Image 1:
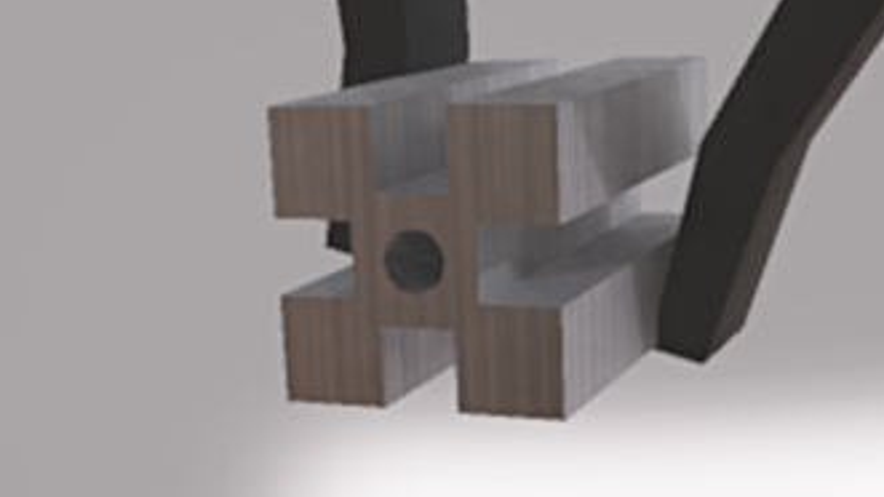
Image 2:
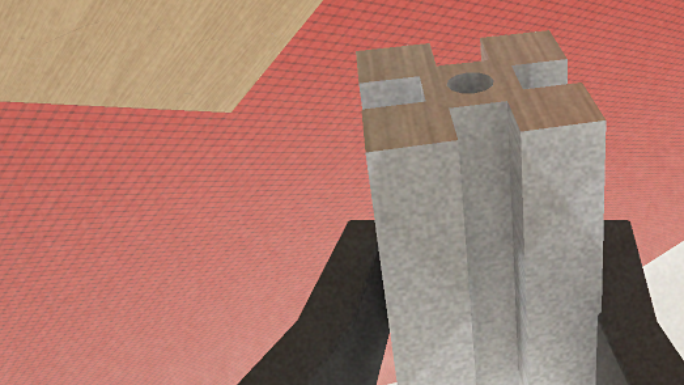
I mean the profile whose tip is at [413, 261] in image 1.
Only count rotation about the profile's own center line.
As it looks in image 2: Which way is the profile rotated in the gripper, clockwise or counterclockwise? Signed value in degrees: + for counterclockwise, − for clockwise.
+14
